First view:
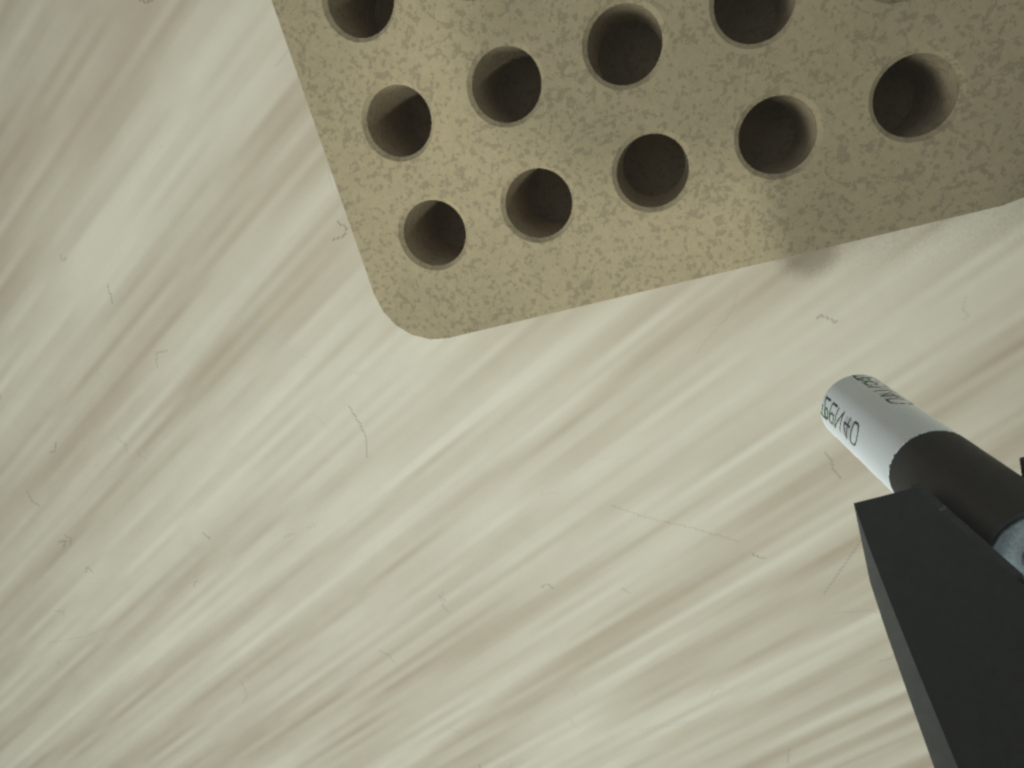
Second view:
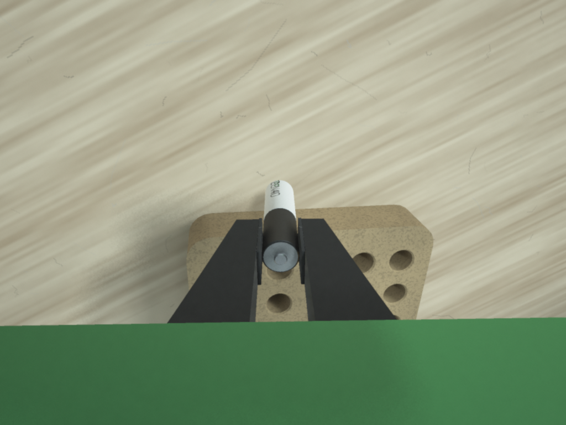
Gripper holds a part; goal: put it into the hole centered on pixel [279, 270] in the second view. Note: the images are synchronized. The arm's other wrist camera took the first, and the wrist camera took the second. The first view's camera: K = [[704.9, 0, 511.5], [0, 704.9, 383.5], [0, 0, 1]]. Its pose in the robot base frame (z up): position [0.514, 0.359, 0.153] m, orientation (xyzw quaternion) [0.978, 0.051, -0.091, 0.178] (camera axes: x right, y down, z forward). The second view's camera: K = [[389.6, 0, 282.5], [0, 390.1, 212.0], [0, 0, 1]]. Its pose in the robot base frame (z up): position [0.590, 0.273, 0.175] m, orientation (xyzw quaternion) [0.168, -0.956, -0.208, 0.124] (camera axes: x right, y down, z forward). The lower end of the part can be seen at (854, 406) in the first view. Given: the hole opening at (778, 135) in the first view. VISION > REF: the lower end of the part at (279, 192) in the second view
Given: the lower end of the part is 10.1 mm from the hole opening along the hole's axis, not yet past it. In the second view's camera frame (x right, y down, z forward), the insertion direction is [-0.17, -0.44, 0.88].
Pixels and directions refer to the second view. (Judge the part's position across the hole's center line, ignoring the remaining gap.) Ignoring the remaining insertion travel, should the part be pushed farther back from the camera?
Yes.

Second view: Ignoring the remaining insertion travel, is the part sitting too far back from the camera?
No.
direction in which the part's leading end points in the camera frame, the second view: [-0.02, -0.45, 0.89]
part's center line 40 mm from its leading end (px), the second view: (280, 249)
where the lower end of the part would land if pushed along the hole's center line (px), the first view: (839, 383)

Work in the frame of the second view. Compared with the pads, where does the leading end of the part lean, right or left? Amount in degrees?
0°
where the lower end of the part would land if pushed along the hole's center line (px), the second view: (275, 182)

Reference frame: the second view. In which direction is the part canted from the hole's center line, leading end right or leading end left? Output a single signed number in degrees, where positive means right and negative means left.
8
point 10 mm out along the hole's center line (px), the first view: (788, 136)
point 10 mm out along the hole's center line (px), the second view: (283, 283)

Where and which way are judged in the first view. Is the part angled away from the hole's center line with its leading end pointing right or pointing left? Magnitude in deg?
left, 8°

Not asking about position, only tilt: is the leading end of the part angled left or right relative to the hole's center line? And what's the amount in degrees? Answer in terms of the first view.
left, 8°
